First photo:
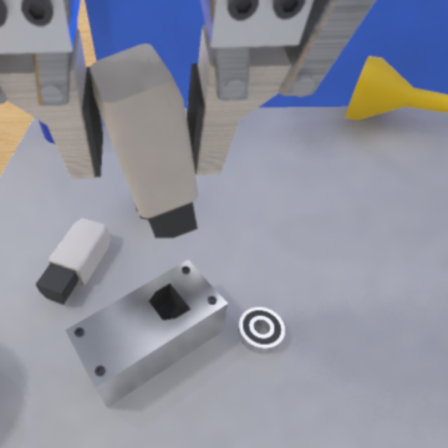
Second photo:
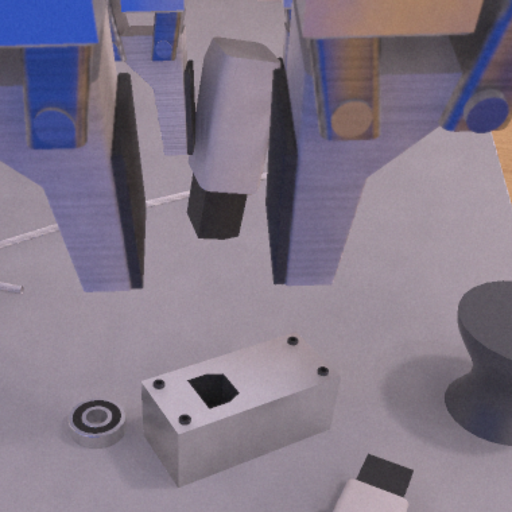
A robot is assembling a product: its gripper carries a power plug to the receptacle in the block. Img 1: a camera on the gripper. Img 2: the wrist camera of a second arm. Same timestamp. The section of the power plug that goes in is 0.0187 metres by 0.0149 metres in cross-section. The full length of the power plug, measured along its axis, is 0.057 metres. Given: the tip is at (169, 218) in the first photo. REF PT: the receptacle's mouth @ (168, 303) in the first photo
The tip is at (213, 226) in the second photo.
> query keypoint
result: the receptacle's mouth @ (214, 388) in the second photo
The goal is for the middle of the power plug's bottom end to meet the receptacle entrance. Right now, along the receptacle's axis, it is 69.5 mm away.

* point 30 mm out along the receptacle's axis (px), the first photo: (164, 269)
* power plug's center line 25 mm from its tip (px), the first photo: (155, 167)
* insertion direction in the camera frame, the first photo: [0.08, 0.64, 0.76]
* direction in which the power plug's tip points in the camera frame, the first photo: [0.21, 0.58, 0.79]
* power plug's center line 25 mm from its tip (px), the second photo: (226, 155)
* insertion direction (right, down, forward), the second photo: [-0.04, 0.73, 0.68]
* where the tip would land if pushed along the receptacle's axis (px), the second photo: (207, 379)
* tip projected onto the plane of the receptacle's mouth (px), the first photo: (175, 311)

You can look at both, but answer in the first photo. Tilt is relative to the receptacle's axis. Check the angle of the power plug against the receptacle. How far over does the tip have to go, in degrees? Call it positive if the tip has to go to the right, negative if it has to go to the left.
-7.7°

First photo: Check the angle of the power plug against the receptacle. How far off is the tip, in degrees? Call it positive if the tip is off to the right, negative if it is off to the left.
+7.7°

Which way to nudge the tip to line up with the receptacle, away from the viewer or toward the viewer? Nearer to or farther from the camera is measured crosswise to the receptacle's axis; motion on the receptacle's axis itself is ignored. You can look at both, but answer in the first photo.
away

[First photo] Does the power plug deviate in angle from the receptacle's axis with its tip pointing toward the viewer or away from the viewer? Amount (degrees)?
3.6 deg away

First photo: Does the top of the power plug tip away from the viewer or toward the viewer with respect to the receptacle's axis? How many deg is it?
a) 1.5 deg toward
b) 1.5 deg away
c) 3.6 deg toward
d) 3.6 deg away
c

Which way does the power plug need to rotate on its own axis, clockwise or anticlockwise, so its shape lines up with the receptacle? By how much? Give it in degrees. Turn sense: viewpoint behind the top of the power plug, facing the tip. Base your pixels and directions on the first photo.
15.7 deg anticlockwise

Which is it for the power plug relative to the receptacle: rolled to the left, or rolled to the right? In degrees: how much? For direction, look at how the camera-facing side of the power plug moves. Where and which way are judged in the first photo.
15.7 deg left
